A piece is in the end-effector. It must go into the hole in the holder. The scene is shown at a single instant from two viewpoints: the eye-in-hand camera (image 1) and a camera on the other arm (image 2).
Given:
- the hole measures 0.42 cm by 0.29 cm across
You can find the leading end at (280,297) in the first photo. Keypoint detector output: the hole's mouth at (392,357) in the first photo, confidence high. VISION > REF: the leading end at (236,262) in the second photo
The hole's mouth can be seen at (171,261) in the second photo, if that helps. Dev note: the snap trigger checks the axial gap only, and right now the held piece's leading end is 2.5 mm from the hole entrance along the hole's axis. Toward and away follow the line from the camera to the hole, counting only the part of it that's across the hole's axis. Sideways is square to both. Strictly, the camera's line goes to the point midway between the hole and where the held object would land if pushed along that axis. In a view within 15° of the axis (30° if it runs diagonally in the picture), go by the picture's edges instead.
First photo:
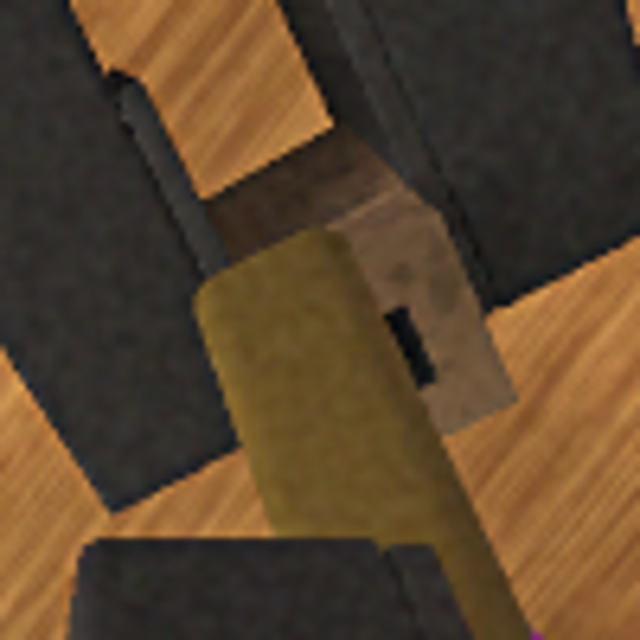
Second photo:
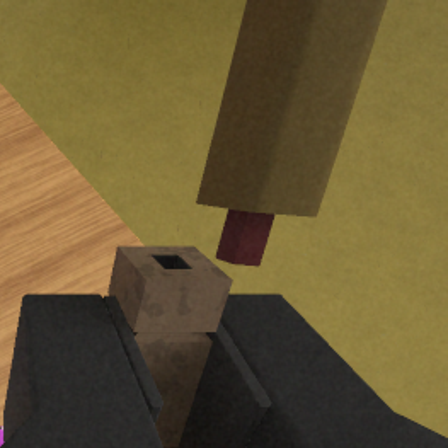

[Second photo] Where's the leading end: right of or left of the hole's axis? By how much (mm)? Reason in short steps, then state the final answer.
Leading end at (236,262), hole at (171,261)
Gap along the axis ≈ 2.5 mm
Pushed straight in, it lands at (229,284)
Its miss has a component of 62.1 px right
Scale that way ≈ 9.92 px/mm
Offset = 62.1 / 9.92 = 6.3 mm
So: 6.3 mm right

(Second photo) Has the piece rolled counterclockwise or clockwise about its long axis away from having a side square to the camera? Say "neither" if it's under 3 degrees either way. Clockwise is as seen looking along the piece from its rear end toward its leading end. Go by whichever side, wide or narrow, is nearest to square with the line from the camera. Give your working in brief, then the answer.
Across its leading end, its midline runs from (223,261) to (249,263)
Square to the camera, that would run from (222,260) to (251,264)
So it's rolled about 28° counterclockwise
So: Counterclockwise

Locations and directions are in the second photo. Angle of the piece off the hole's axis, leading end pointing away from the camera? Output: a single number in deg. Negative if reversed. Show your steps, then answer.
If it were straight, the piece would be seen about 72° from end-on
It's seen about 84° from end-on
Its rear end leans 84 - 72 = 12° away from the camera, so its leading end points towards the camera
So: -12

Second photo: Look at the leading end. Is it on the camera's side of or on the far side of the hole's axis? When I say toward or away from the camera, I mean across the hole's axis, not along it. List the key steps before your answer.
The second photo: leading end at (236,262), hole at (171,261)
The first photo: leading end at (280,297), hole at (392,357)
Let g be the gap along the axis, d the offset away from the second photo's camera, and s the offset to the right in the second photo
s ≈ 6.3 mm
In the second photo it looks 0.9 mm out along the axis: 0.94 g + 0.33 d - 0.01 s = 0.9
In the first photo it looks -2.3 mm across the axis (right is positive): -0.63 d - 0.77 s = -2.3
Solving: g = 2.4 mm, d = -4.0 mm
So: Camera's side

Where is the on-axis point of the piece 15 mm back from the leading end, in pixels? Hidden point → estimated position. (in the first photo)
(348,463)

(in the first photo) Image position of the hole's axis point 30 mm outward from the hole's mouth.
(571,585)

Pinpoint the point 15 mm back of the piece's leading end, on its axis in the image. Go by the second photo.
(283,99)

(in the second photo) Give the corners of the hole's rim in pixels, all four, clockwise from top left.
(152,255), (177,255), (191,269), (165,269)

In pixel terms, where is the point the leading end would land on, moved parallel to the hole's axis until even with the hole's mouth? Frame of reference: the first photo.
(271,284)
